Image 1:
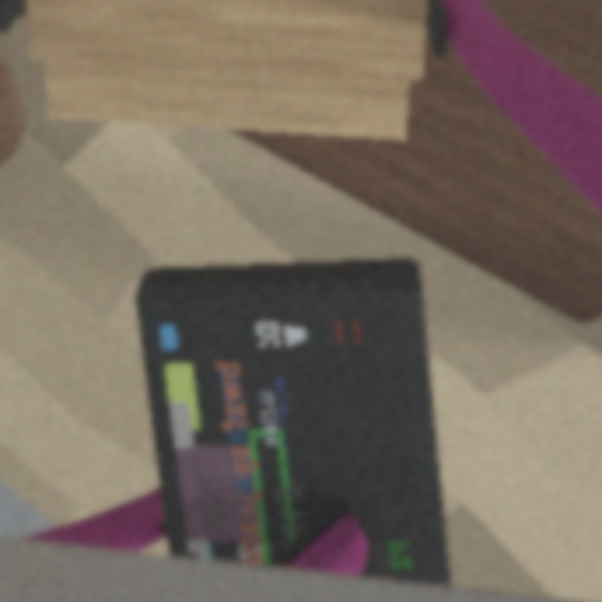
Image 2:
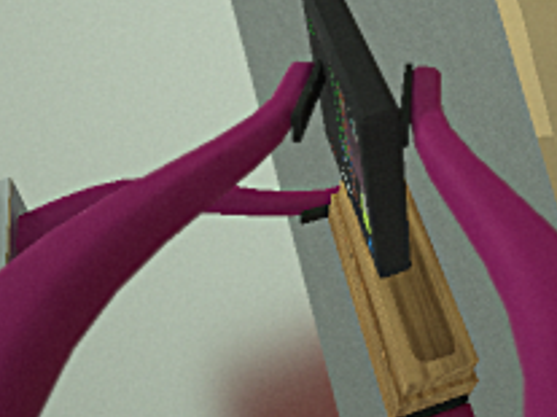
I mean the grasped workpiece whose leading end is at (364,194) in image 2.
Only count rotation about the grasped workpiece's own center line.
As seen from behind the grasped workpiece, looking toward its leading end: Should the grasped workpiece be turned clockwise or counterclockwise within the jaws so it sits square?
clockwise
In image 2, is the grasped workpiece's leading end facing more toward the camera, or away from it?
away
